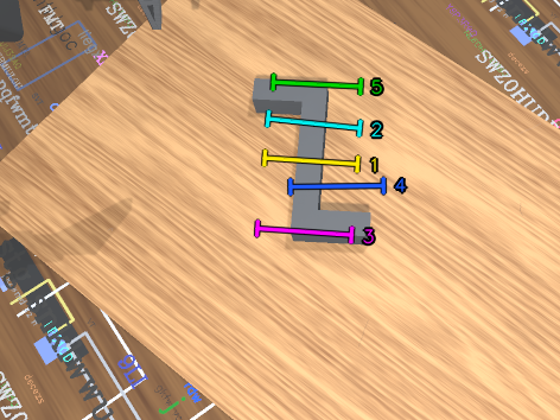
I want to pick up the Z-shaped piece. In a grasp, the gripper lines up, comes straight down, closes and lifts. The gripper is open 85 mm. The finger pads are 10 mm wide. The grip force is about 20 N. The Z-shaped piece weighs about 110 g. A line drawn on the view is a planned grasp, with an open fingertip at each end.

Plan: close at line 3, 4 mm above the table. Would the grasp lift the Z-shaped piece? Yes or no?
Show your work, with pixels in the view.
Open fingertips: (257, 228) and (351, 234)
Way in: a finger hits the Z-shaped piece at (351, 232).
Answer: No
